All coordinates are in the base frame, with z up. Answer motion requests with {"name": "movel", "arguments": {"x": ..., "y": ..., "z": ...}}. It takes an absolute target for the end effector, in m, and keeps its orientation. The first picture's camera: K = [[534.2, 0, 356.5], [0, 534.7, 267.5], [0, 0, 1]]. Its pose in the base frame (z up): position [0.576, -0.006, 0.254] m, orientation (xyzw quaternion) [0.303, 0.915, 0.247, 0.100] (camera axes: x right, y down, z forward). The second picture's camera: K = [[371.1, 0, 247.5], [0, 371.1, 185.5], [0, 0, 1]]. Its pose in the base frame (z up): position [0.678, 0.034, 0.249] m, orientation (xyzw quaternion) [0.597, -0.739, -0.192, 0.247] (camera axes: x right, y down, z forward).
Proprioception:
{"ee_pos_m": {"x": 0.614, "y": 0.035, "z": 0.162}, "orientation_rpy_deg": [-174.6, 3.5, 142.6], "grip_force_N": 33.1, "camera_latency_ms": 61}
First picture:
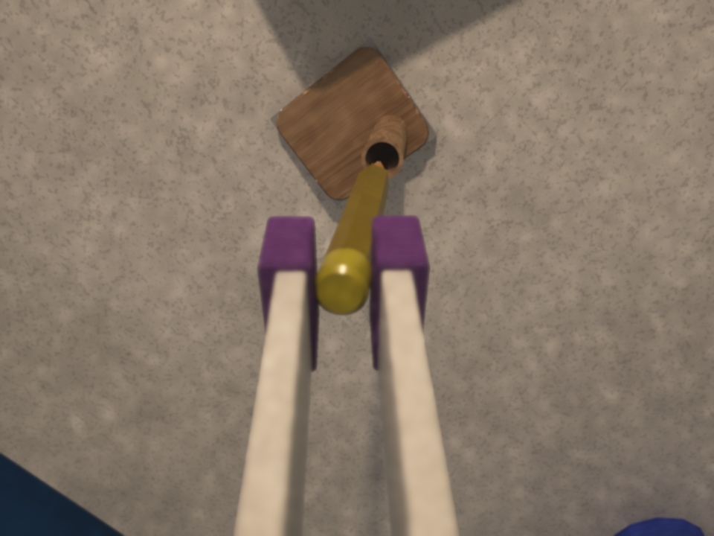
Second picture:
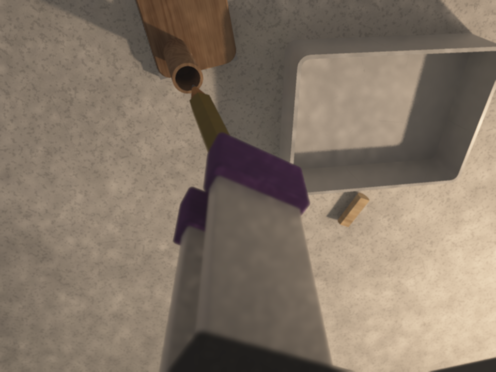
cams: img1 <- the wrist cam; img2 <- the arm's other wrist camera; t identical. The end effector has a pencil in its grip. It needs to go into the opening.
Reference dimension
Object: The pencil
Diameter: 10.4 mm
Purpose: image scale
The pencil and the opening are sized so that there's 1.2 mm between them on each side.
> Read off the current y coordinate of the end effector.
0.035 m
